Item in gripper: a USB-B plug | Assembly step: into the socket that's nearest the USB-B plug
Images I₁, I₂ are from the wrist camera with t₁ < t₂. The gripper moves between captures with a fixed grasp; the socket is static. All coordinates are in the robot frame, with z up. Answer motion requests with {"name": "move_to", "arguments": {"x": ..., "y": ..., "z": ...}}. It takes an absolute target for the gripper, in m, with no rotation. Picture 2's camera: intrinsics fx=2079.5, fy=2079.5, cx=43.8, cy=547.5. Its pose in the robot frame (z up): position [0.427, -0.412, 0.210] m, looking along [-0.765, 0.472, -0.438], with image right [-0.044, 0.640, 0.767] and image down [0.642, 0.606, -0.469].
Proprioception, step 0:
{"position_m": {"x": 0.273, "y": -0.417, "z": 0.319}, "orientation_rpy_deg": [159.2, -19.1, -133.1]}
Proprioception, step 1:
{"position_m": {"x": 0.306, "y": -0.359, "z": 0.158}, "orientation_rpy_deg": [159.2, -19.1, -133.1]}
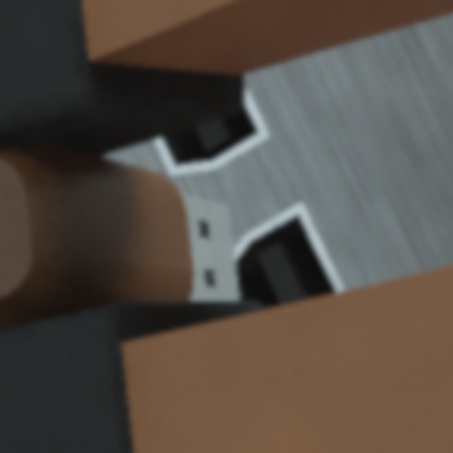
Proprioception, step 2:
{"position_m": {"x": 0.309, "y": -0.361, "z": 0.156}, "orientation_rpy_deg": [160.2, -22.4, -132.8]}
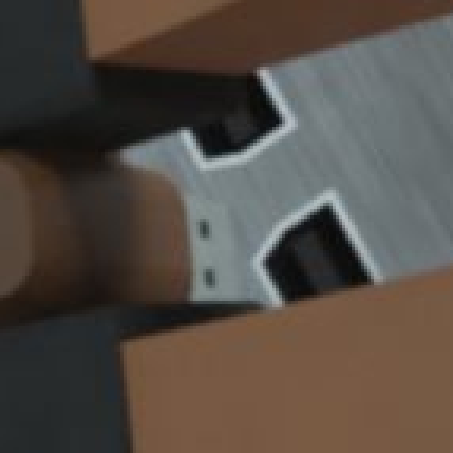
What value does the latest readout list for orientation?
[160.2, -22.4, -132.8]
